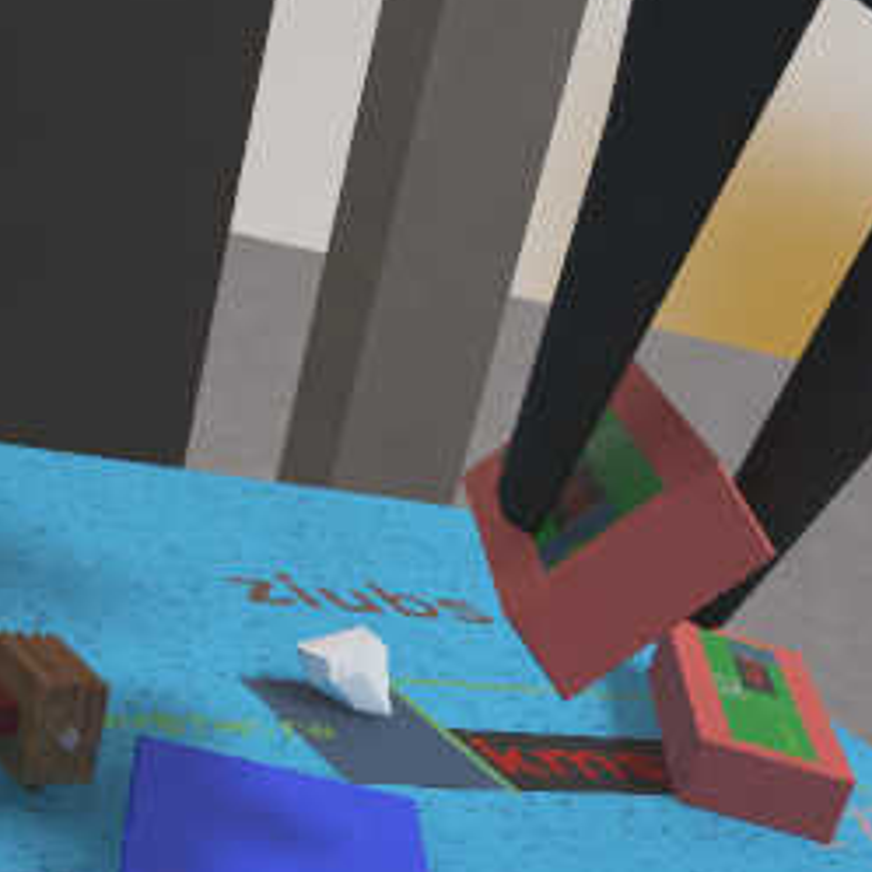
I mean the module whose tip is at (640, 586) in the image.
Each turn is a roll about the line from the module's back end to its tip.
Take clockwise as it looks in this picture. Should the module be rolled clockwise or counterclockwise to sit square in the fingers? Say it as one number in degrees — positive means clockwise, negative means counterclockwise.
-27.0
